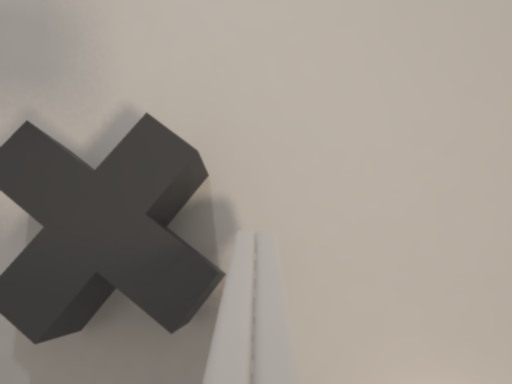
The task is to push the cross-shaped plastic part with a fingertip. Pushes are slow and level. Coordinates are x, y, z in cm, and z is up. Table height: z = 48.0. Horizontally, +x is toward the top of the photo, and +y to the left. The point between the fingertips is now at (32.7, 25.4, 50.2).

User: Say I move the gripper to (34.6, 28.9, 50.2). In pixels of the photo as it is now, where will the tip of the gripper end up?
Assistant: (138, 178)

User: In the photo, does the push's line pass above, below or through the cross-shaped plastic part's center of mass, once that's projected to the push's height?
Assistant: Above it

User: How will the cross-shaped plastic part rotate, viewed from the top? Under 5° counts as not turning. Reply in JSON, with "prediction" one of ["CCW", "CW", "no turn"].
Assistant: {"prediction": "CCW"}
